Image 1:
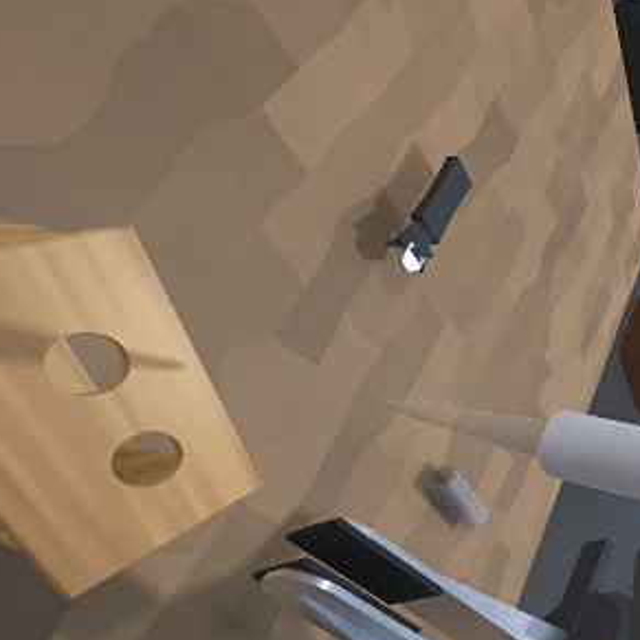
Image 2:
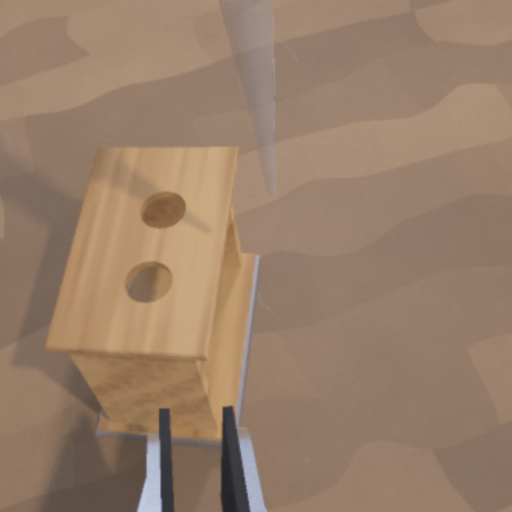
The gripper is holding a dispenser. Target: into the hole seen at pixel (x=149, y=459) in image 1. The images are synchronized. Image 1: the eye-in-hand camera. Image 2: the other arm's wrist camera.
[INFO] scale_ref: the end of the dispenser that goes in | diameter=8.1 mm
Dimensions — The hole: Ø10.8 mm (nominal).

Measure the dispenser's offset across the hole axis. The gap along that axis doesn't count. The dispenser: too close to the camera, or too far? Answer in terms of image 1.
Too far
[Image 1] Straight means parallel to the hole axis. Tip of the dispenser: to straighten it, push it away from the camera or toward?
Toward
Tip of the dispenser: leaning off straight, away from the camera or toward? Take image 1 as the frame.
Away
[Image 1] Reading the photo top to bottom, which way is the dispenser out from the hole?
Toward the top
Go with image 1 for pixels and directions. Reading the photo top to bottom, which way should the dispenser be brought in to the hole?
Toward the bottom
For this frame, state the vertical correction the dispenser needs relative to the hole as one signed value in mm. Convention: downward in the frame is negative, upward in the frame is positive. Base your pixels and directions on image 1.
-23.2 mm
